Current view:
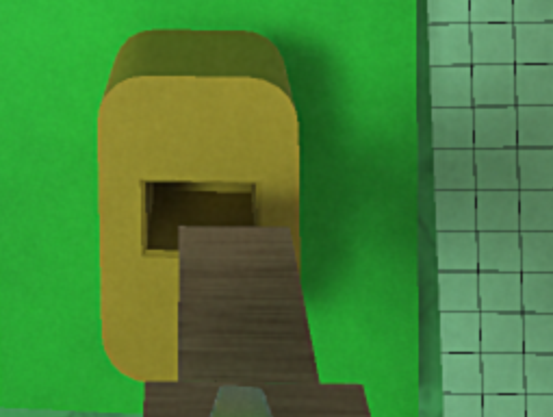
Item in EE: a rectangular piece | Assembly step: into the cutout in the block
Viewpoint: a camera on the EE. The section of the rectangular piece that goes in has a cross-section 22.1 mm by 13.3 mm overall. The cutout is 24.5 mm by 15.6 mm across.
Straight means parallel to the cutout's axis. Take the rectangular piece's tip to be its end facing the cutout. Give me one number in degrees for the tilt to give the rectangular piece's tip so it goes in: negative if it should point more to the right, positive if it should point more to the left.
-1.8°
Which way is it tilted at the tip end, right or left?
left
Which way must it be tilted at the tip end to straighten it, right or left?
right
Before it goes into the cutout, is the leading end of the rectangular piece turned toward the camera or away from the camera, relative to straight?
toward
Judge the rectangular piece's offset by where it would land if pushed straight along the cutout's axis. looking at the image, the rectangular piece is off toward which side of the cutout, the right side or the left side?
the right side
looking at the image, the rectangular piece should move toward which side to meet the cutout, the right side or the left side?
the left side
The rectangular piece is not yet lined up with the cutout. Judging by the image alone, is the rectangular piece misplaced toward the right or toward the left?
Toward the right
